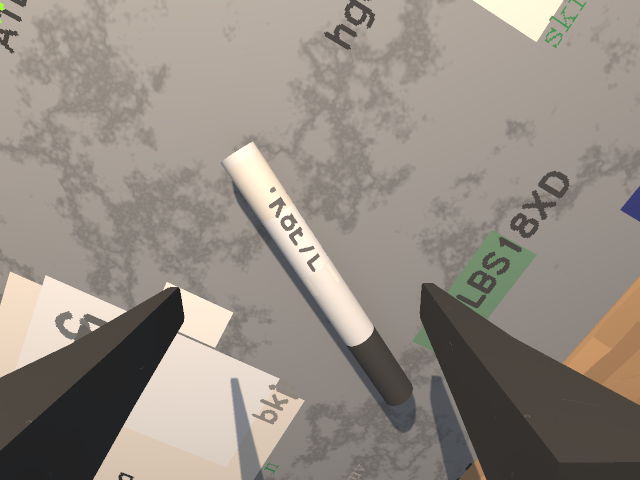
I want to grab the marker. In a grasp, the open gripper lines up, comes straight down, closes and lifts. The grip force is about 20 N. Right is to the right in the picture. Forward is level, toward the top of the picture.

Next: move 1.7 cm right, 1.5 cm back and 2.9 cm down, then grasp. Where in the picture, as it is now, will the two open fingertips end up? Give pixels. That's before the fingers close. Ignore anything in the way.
(243, 303) and (438, 300)

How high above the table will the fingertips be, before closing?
0.6 cm

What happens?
It's held firmly, and lifts cleanly.
